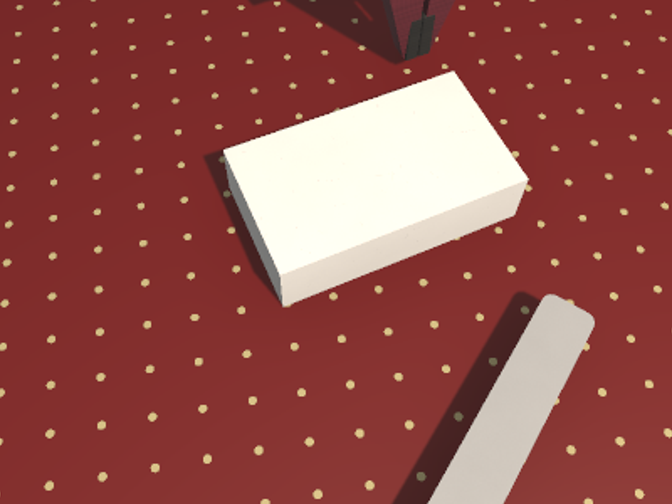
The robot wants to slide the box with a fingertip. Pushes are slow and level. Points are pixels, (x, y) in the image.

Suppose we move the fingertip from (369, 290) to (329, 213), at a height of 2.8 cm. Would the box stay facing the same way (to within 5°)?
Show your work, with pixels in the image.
In the image, it goes mostly up.
The center of mass is at (372, 183). Projected to the push's height, it's at (373, 170).
The push's line passes left of the center of mass.
Pushing up, left of the center of mass, turns it clockwise.
Answer: No
